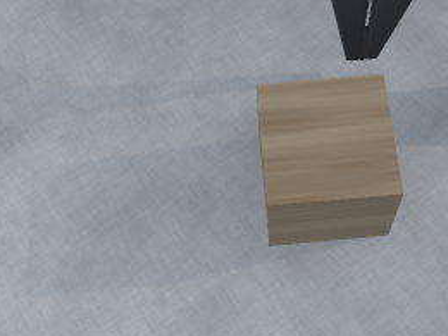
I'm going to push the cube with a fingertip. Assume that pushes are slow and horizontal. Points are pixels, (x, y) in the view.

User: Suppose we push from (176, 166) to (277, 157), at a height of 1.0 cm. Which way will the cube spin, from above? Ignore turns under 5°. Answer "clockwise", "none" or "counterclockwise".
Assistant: clockwise
